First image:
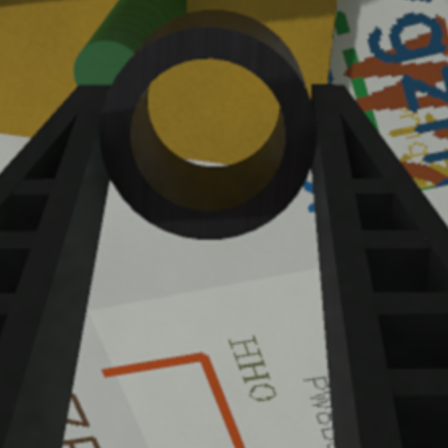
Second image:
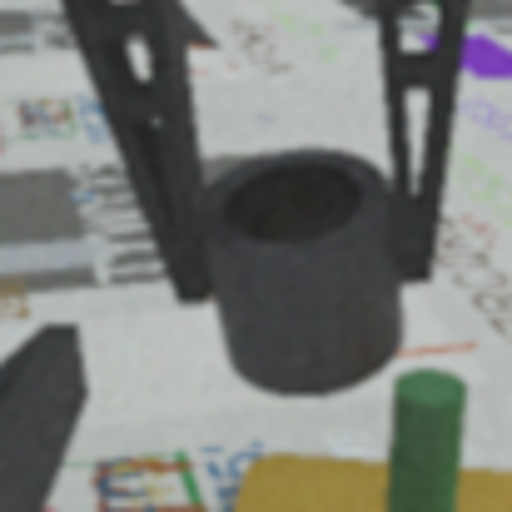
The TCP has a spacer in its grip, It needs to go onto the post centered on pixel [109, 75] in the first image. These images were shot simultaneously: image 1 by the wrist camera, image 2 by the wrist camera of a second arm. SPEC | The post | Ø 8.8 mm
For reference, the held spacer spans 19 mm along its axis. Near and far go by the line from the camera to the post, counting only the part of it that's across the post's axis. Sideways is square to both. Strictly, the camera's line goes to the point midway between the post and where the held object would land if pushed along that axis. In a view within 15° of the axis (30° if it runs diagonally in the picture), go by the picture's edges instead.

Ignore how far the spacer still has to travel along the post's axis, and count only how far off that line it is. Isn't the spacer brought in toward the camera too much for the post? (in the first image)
Yes
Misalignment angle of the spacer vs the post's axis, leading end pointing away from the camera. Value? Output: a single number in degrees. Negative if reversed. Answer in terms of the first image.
17
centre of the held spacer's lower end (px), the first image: (213, 102)
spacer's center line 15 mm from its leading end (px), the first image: (209, 128)
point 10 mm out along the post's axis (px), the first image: (86, 111)
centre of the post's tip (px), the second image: (430, 385)
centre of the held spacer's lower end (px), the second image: (315, 336)
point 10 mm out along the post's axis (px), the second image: (436, 308)
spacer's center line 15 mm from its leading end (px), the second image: (298, 231)
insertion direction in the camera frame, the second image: [-0.07, 0.87, 0.48]
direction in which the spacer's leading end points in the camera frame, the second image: [0.06, 0.72, 0.70]
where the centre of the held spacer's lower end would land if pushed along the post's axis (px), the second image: (314, 381)
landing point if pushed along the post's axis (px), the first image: (222, 81)
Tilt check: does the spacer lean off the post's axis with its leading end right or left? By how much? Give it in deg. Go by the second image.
right, 8°
